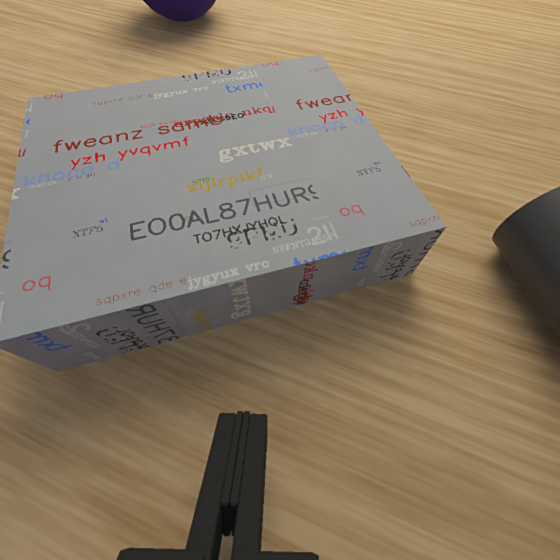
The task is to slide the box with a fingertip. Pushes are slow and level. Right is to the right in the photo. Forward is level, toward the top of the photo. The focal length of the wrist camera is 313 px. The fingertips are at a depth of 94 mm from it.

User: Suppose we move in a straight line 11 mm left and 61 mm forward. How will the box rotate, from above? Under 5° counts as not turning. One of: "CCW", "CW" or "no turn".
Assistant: no turn
